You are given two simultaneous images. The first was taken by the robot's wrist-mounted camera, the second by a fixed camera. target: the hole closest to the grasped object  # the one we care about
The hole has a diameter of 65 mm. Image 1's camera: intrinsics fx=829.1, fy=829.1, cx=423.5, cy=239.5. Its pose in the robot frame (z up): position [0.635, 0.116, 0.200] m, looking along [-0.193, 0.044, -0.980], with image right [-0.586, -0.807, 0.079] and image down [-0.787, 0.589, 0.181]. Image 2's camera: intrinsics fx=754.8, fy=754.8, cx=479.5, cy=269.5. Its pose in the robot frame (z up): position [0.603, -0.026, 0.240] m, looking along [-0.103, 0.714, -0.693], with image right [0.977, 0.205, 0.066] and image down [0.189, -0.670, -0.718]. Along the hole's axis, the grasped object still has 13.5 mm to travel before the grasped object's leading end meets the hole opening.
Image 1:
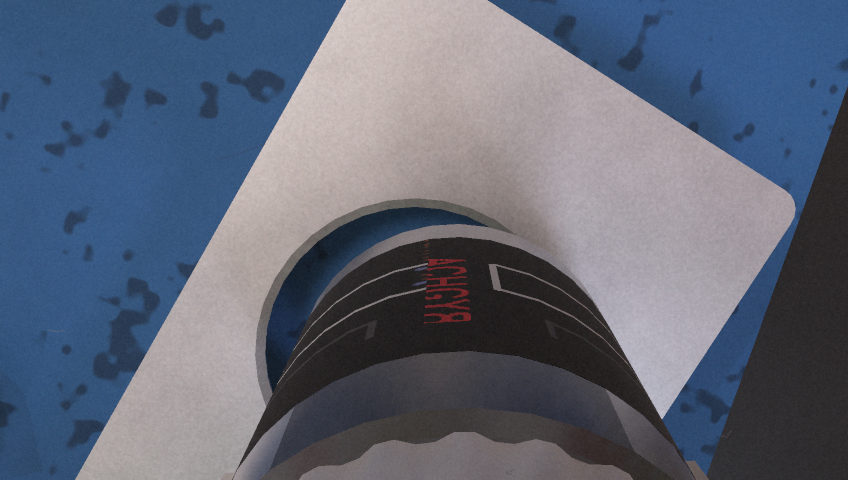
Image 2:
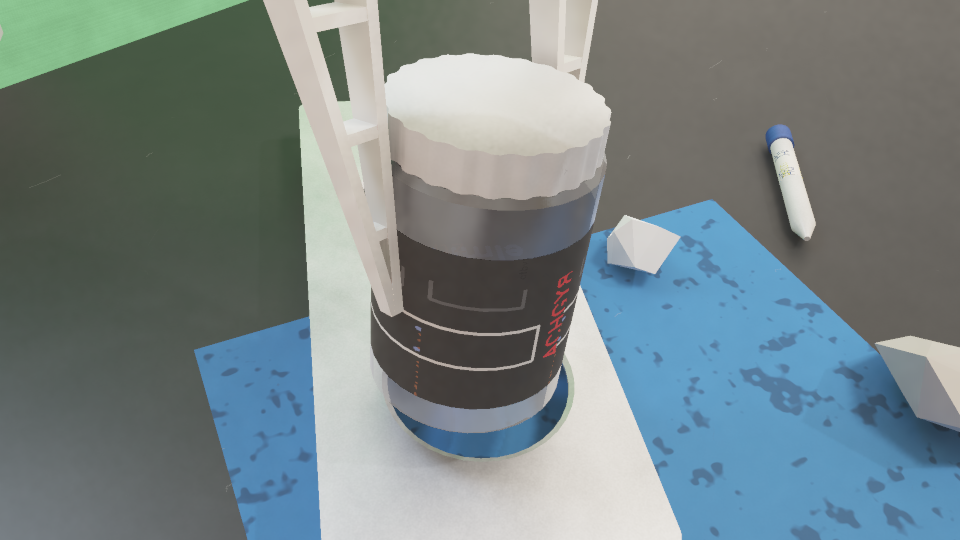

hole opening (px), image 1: (413, 353)
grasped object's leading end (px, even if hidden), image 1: (454, 373)
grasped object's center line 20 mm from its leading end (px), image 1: (456, 417)
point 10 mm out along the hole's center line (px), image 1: (416, 368)
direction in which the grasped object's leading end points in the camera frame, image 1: [0.02, -0.24, 0.97]
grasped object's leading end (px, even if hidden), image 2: (464, 363)
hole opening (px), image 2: (478, 377)
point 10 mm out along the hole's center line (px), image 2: (480, 359)
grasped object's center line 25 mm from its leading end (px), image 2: (471, 307)
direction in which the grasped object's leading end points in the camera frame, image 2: [-0.10, 0.79, 0.60]
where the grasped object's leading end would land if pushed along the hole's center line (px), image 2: (462, 387)
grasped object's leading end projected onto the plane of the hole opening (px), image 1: (447, 353)
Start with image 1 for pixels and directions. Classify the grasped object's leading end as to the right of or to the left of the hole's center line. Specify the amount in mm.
7 mm right
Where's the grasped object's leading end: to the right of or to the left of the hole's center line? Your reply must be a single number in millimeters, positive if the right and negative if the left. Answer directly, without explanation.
7
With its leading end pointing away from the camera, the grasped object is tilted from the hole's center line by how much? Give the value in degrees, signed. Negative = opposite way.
-2
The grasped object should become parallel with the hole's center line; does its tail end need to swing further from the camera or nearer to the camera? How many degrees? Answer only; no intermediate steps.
2° nearer
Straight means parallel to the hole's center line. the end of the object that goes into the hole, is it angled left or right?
right
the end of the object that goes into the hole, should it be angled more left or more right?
left
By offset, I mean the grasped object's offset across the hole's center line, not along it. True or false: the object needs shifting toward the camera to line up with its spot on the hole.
True
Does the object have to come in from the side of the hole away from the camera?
Yes
